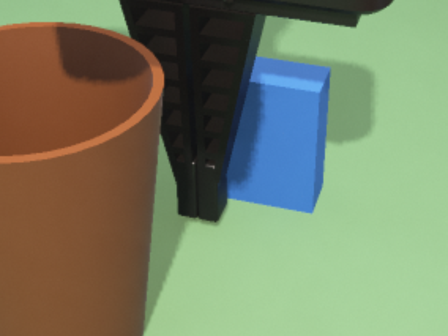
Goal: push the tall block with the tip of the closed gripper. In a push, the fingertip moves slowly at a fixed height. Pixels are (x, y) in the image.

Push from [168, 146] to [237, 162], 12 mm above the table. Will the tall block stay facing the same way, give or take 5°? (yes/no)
yes
